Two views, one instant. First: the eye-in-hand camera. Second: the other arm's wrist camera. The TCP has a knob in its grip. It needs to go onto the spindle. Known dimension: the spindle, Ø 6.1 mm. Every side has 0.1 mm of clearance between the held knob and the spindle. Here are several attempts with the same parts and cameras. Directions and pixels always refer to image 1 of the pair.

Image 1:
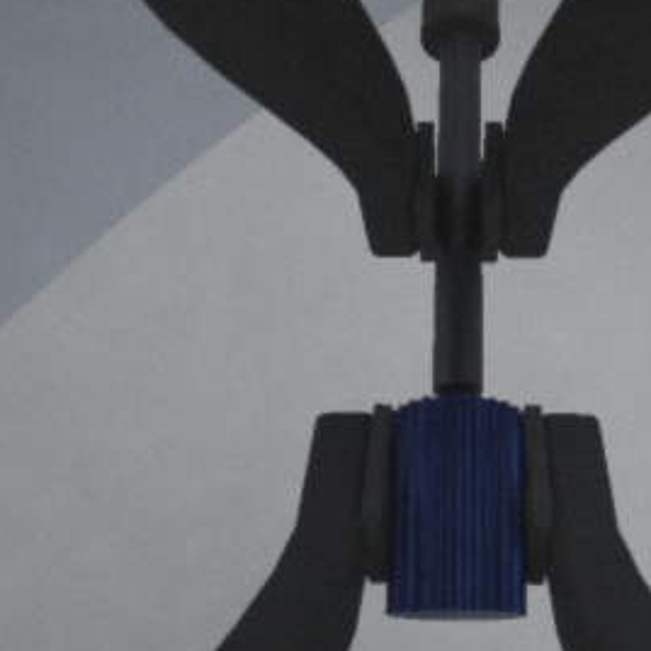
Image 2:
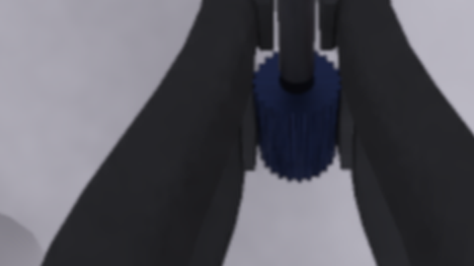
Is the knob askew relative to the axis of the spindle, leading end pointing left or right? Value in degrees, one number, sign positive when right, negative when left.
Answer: 0.0
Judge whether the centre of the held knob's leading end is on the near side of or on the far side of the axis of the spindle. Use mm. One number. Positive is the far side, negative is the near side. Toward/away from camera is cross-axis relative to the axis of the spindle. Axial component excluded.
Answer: 0.0
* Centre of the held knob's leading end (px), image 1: x=457, y=416

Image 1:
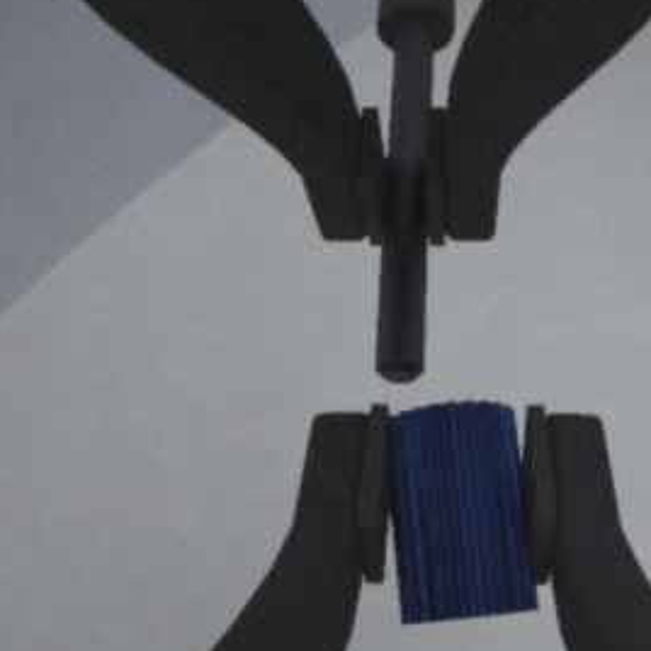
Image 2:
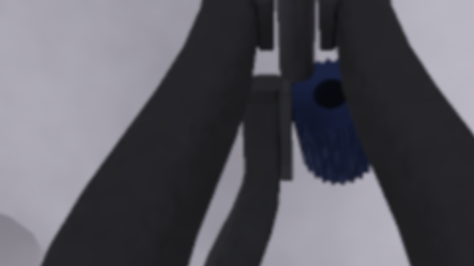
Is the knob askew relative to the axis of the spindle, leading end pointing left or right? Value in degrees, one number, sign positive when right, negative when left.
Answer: -6.7
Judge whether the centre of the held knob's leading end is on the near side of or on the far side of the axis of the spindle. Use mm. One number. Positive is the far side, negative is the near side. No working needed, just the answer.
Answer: -0.9
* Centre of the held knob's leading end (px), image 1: x=448, y=418

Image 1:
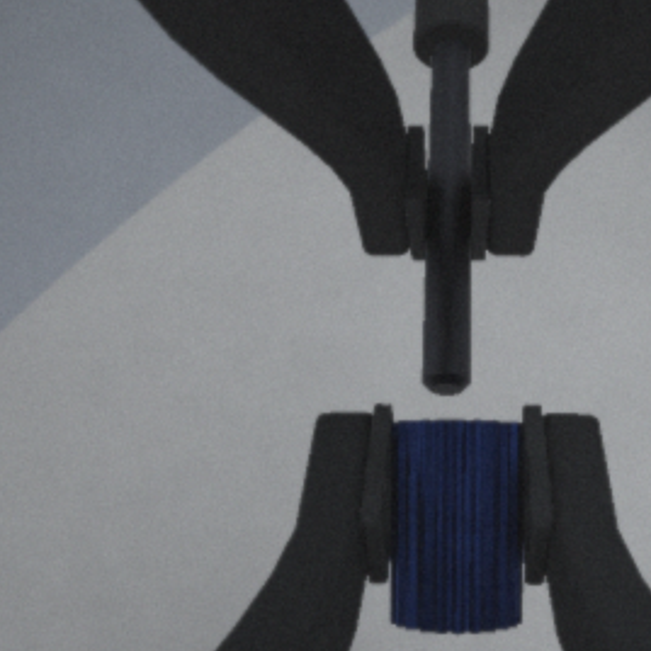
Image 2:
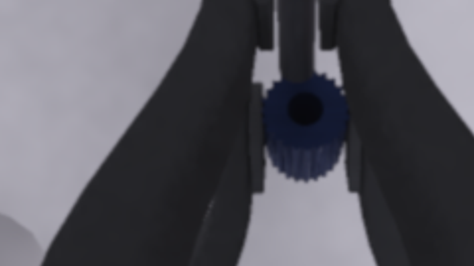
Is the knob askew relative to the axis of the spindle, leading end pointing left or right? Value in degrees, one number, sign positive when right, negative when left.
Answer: -0.1
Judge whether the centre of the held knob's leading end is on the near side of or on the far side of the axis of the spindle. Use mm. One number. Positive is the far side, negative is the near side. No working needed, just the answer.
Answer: -3.7
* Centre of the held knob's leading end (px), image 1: x=457, y=423

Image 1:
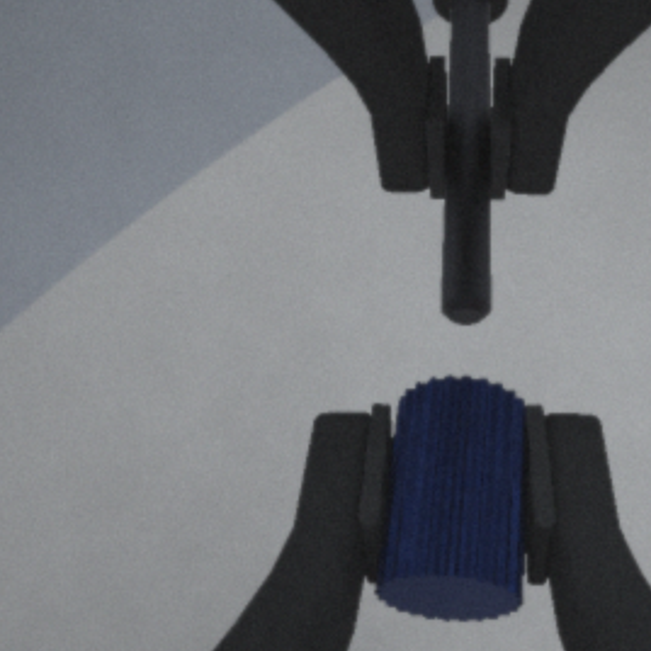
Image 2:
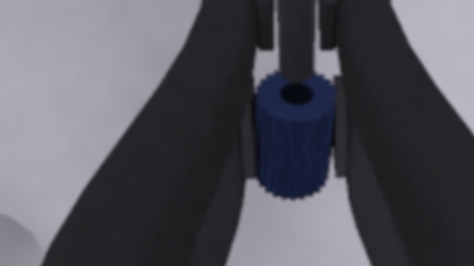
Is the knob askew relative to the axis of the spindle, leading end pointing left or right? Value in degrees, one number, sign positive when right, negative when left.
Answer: 3.0
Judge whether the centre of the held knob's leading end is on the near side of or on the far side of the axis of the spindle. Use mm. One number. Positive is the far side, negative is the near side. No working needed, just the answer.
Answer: 3.4
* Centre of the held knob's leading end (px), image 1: x=463, y=412

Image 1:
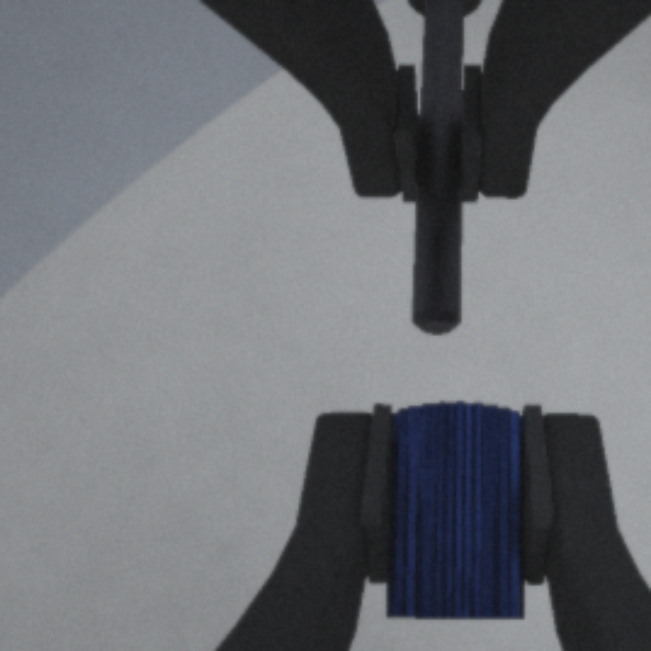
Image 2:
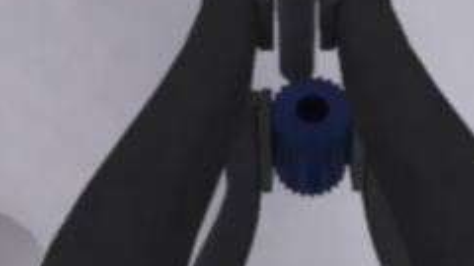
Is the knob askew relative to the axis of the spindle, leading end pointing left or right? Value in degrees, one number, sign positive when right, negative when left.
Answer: 0.2
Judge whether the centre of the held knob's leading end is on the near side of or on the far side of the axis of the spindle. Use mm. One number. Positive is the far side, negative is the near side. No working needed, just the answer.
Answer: 0.3
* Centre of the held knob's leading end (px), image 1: x=458, y=418

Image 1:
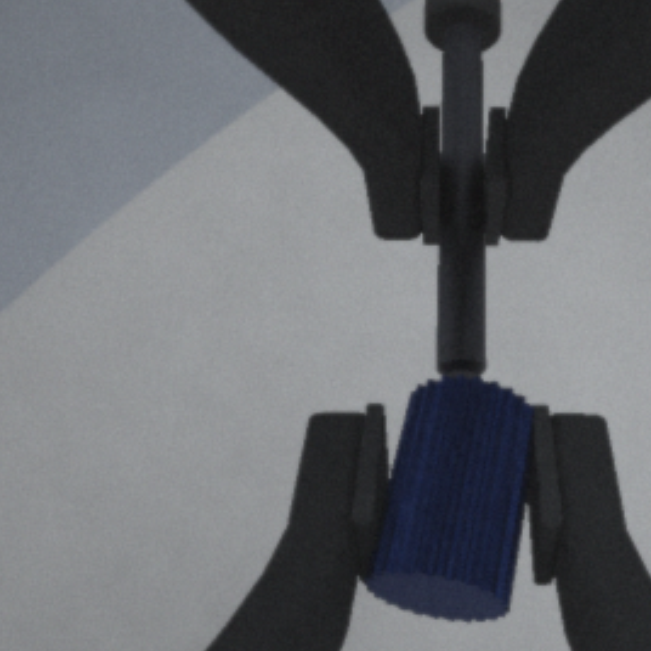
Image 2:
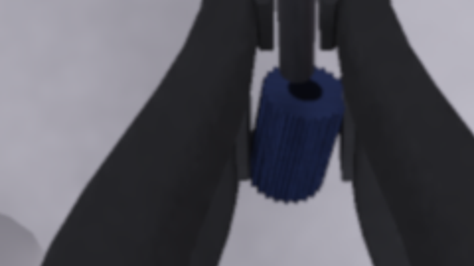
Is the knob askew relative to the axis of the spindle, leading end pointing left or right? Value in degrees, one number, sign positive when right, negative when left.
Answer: 9.7
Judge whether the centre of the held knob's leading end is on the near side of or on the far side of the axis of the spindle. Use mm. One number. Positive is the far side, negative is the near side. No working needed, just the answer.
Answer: -0.2
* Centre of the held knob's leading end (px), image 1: x=473, y=412
